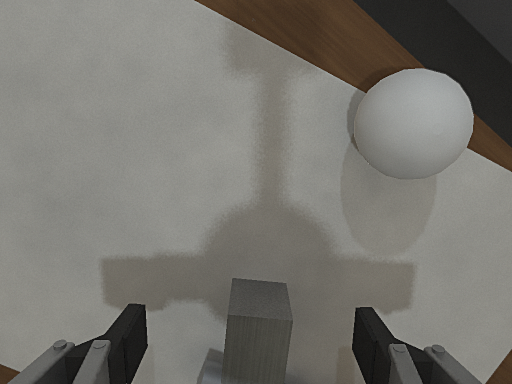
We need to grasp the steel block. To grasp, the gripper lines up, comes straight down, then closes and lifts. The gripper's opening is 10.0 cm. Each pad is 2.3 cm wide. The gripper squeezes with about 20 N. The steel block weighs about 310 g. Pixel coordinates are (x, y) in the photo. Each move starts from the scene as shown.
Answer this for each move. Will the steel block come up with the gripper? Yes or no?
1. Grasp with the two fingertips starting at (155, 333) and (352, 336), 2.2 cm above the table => Yes
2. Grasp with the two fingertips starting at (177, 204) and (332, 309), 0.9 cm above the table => No
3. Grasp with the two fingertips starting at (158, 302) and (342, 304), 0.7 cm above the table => Yes
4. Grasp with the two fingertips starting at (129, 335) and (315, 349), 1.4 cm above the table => Yes
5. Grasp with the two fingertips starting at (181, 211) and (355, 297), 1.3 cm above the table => No
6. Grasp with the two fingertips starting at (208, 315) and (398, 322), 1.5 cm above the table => Yes
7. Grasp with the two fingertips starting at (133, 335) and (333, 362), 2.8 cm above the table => Yes
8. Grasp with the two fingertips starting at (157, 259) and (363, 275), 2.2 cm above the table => No
